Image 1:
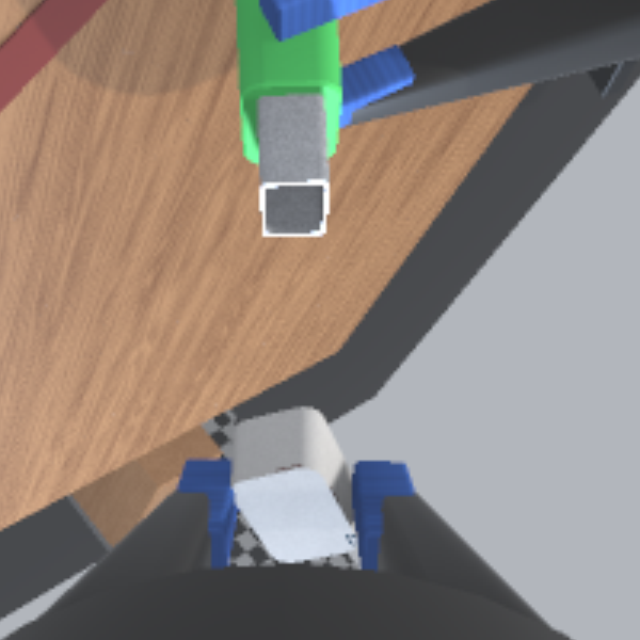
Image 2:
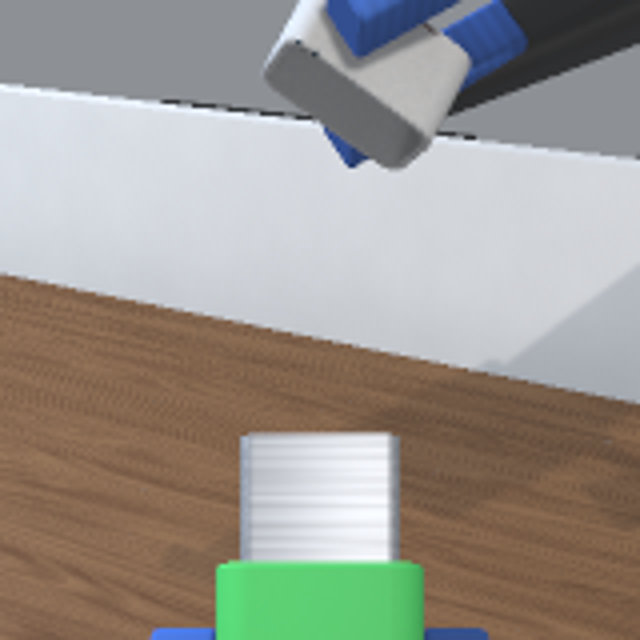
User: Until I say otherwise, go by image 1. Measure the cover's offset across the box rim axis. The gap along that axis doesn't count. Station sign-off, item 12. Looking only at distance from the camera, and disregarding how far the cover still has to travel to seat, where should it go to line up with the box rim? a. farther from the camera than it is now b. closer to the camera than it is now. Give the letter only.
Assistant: a
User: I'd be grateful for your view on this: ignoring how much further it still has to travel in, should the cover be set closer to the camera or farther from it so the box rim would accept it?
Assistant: farther
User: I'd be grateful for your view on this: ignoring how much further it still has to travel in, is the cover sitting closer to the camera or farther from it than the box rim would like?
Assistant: closer
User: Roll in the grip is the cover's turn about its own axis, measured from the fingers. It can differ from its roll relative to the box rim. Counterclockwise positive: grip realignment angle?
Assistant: -20.7°
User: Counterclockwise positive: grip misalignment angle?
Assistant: +20.7°
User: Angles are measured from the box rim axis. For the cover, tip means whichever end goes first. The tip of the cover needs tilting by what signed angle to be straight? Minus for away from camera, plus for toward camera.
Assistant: +26.5°
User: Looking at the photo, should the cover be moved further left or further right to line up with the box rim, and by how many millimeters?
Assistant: Further right, 2 mm
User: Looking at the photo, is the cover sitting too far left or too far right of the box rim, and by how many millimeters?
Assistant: Too far left, 2 mm
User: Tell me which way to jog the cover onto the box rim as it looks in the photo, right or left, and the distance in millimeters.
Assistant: Right, 2 millimeters
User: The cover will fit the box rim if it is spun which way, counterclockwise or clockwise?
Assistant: clockwise
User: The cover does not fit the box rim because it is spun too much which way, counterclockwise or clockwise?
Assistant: counterclockwise
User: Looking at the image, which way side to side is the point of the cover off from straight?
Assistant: Right
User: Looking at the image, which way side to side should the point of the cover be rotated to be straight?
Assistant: Left
